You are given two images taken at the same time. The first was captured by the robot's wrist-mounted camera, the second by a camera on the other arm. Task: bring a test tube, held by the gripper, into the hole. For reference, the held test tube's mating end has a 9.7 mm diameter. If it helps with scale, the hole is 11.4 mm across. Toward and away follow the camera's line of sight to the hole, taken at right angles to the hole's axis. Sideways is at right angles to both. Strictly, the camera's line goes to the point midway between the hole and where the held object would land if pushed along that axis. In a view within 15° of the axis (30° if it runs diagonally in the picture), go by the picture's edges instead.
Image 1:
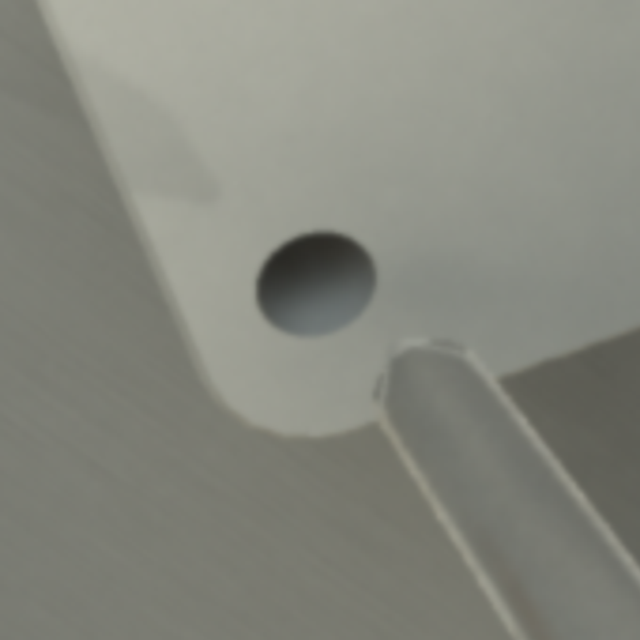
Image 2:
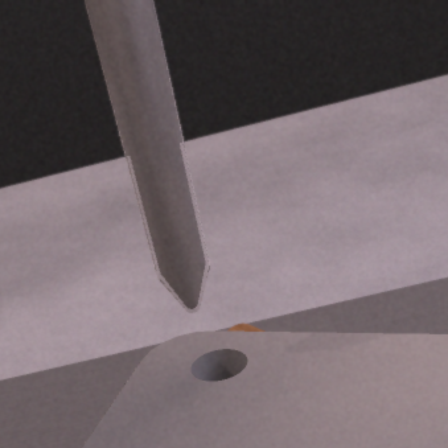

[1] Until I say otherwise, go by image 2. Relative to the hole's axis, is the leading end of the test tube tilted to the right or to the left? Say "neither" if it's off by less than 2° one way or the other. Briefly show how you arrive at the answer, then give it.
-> Leading end at [192, 309]
50 mm back along its center line: [128, 41]
If it were straight, that would be at [132, 31]
The difference has a component of 4.8 px to the left
At about 6.65 px/mm, that's 4.8 / 6.65 = 0.7 mm
Its tail end leans asin(0.7 / 50) = 1° that way, so its leading end points to the right
=> neither
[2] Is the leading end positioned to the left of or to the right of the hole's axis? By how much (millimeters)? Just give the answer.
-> Left, 2.7 mm
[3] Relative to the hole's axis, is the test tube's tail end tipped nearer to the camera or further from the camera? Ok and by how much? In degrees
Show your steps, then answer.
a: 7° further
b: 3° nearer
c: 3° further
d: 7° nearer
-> If it were straight, the test tube would be seen about 62° from end-on
It's seen about 55° from end-on
Its tail end leans 62 - 55 = 7° nearer to the camera, so its leading end points further from the camera
=> d
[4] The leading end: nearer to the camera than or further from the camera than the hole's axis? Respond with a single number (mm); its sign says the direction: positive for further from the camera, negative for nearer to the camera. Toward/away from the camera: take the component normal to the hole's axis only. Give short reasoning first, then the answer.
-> Image 2: leading end at [192, 309], hole at [219, 364]
Image 1: leading end at [400, 350], hole at [315, 285]
Let g be the gap along the axis, d the offset away from image 2's camera, and s the offset to the right in image 2
s ≈ -2.7 mm
In image 2 it looks 11.0 mm out along the axis: 0.85 g + 0.53 d = 11.0
In image 1 it looks 5.0 mm across the axis (right is positive): -0.9 d - 0.45 s = 5.0
Solving: g = 15.6 mm, d = -4.2 mm
=> -4.2
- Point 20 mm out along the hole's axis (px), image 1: [351, 388]
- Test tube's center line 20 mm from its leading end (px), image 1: [471, 452]
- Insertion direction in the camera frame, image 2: [0.11, 0.86, 0.50]
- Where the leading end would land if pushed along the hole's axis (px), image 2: [208, 379]
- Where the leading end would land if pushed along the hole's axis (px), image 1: [369, 270]
